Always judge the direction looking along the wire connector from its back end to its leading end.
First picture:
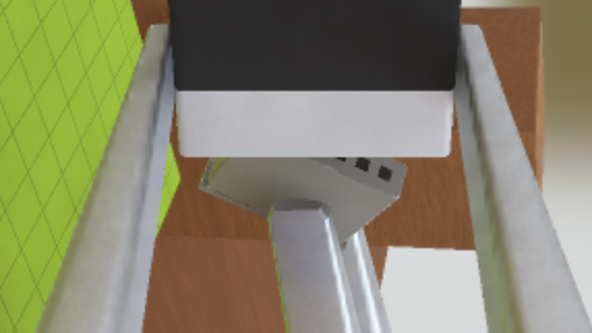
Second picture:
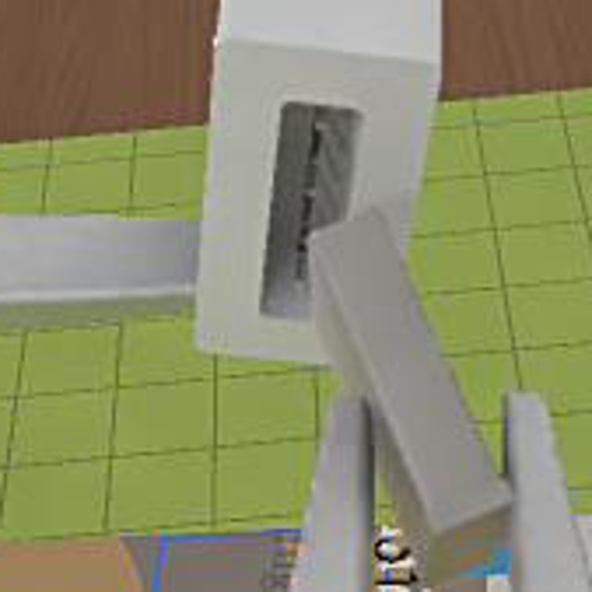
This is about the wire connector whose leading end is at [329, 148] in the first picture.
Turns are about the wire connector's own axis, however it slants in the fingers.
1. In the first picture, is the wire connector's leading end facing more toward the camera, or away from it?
Toward

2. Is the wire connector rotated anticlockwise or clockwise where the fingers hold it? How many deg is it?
2.6 degrees clockwise

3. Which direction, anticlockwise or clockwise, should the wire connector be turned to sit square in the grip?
Anticlockwise
